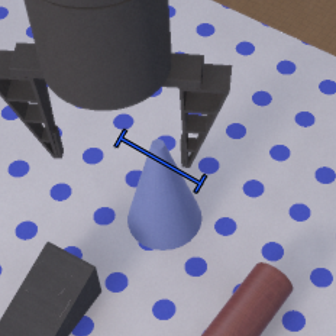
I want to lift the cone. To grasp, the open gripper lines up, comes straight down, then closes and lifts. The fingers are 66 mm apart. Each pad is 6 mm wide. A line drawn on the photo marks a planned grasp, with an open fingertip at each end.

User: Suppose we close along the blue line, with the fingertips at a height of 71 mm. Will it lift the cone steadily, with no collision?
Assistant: Yes
